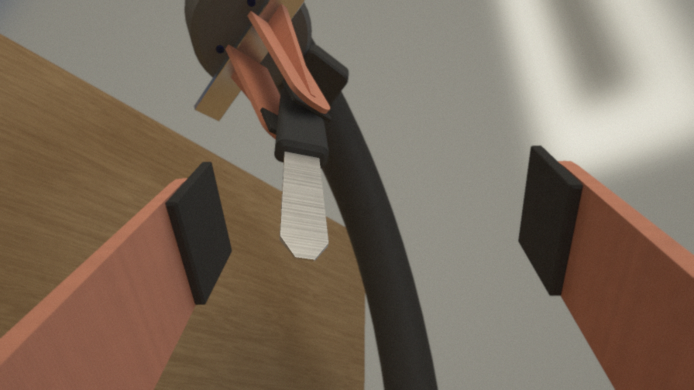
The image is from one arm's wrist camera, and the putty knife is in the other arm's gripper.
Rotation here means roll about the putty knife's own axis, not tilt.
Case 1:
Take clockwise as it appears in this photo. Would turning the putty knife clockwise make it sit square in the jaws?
yes
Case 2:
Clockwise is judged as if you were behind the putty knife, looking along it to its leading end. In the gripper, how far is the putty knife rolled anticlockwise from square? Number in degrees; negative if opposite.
-25
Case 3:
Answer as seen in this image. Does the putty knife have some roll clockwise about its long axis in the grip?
no
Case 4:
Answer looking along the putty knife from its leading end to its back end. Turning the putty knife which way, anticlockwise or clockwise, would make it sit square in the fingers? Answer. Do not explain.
clockwise
